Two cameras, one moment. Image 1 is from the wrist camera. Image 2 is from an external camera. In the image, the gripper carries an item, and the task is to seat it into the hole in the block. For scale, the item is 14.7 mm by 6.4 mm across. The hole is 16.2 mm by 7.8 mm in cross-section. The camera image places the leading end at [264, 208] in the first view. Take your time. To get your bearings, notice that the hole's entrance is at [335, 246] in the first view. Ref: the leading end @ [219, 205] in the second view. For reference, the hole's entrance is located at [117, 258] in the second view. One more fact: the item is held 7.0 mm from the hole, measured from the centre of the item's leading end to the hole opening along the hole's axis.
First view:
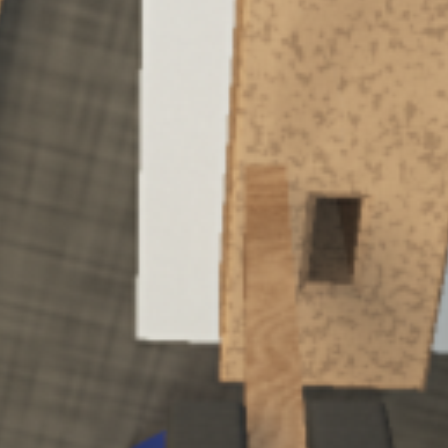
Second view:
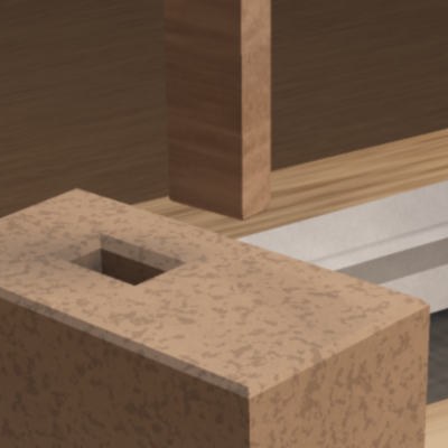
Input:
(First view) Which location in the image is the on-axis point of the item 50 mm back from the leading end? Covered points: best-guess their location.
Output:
[270, 378]
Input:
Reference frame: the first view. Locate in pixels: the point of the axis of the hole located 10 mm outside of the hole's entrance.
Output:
[339, 274]
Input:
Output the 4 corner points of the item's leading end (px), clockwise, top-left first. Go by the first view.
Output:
[247, 166], [283, 167], [280, 247], [246, 247]
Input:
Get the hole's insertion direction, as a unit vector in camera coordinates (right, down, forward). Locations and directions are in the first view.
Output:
[0.00, -0.60, 0.80]
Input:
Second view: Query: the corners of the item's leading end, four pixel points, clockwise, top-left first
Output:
[172, 201], [196, 191], [266, 209], [242, 220]
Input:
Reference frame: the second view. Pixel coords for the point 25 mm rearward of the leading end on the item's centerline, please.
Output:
[216, 44]
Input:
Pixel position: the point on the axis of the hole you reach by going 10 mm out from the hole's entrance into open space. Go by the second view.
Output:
[113, 198]
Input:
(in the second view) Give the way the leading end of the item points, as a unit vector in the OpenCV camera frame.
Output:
[0.08, 0.88, 0.47]
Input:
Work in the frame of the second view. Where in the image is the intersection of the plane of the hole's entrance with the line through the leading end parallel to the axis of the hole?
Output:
[220, 248]
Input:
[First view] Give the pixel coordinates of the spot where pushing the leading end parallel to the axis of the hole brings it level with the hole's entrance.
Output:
[263, 189]
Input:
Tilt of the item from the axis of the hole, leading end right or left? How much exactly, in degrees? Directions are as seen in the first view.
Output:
right, 1°
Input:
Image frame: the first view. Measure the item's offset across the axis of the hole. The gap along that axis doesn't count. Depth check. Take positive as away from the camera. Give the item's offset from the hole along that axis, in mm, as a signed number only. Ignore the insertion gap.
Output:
-12.1
